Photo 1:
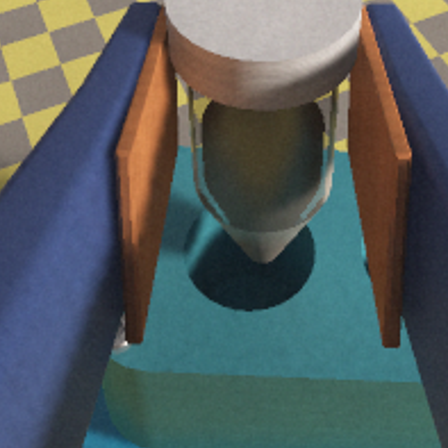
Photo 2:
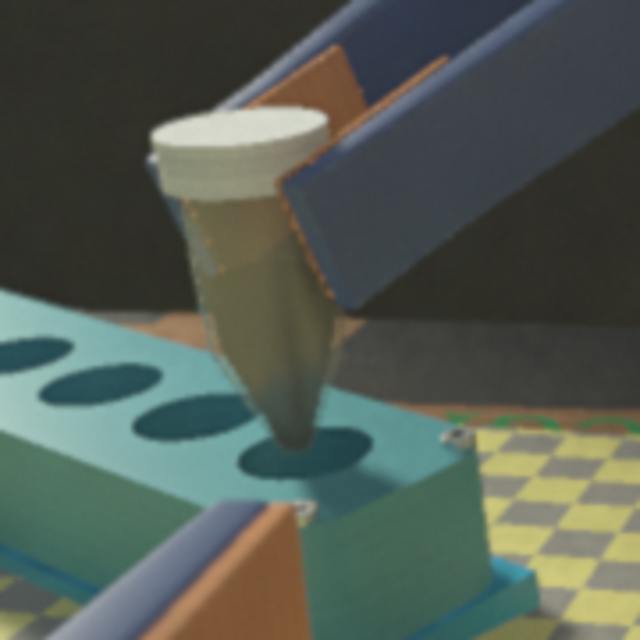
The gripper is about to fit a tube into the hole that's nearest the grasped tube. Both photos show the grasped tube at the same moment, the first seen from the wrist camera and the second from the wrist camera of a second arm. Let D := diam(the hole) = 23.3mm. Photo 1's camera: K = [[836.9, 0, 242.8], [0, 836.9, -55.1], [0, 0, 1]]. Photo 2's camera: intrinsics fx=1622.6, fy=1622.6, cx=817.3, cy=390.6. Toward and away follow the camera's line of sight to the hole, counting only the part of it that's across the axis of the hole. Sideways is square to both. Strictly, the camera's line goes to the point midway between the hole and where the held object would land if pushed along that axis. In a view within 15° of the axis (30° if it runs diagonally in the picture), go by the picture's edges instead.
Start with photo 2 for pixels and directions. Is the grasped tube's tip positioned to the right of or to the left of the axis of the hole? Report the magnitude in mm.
1 mm left
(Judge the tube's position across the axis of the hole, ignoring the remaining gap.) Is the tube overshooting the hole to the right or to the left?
left
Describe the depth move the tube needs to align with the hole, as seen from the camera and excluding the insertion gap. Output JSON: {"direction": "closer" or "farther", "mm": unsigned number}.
{"direction": "closer", "mm": 2}
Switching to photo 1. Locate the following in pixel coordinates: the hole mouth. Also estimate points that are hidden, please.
[249, 249]
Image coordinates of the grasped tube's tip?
[262, 248]
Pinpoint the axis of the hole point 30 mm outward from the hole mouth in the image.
[247, 132]
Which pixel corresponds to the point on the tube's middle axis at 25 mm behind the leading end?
[262, 153]
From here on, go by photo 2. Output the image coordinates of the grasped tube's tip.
[297, 448]
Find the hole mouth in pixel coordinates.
[306, 452]
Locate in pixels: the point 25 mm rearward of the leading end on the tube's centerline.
[273, 314]
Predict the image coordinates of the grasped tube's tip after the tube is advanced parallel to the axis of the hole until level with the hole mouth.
[297, 449]
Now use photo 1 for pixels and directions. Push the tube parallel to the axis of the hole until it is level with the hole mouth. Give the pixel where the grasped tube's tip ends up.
[262, 249]
